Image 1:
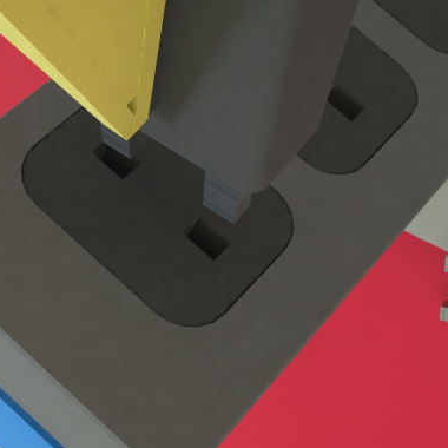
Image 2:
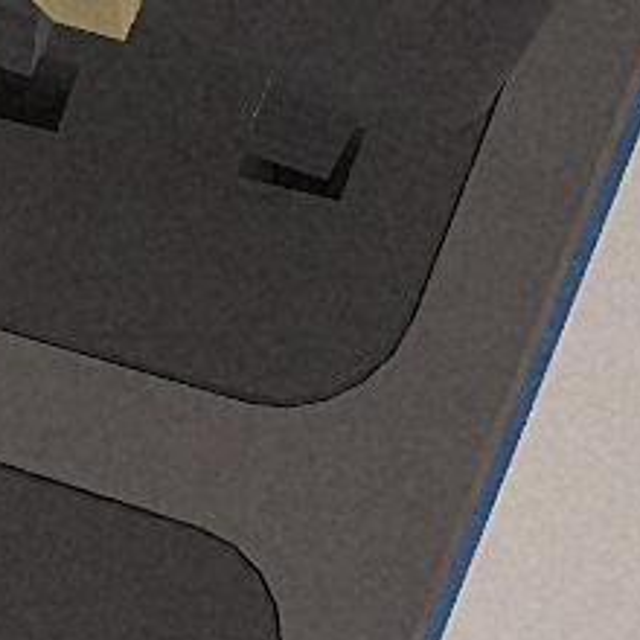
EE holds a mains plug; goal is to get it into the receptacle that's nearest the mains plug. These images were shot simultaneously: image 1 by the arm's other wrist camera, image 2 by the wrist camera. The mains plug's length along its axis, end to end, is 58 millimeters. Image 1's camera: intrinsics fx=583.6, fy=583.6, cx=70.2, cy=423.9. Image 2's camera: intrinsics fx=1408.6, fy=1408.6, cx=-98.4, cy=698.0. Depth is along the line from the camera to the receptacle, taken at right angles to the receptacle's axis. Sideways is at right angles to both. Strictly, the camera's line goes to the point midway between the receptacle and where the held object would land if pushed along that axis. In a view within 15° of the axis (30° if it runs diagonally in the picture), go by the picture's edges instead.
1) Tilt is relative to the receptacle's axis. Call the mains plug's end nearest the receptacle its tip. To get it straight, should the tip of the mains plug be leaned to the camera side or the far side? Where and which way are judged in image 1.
Lean it 8° to the camera side.
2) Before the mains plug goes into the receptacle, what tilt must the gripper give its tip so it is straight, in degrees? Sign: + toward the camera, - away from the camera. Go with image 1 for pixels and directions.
+8°
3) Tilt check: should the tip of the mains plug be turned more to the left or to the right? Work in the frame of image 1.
left
